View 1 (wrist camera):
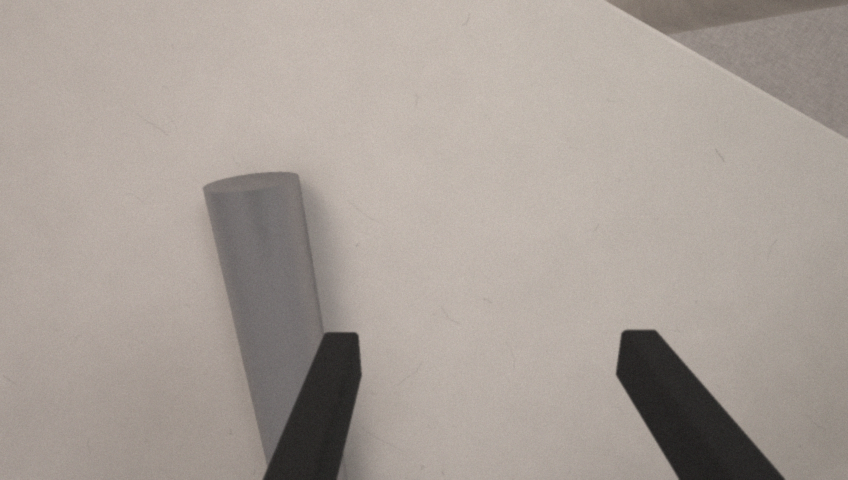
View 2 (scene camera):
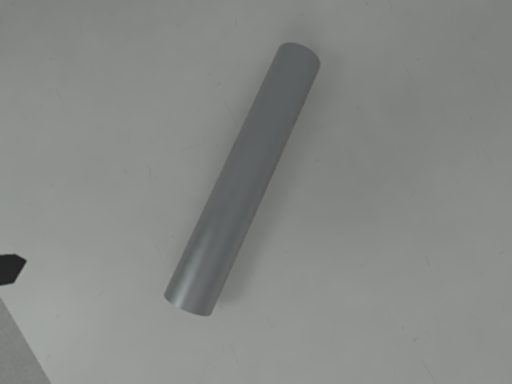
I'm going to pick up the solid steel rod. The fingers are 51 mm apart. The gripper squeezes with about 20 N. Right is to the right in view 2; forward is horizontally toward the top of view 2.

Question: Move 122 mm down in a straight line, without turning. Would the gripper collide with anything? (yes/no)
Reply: no
